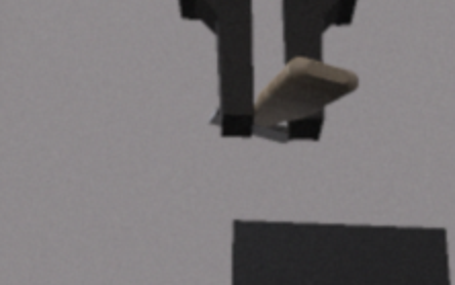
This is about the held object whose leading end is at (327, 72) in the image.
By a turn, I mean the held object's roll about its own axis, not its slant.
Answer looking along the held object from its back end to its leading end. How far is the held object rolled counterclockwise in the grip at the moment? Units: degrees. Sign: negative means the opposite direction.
12.2

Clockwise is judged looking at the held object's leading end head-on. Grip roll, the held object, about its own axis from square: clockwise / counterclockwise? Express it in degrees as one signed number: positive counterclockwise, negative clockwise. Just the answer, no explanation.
-12.2

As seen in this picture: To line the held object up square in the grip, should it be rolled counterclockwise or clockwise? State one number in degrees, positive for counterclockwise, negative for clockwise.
12.2

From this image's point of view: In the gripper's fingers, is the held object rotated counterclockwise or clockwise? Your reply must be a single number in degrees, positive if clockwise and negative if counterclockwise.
12.2
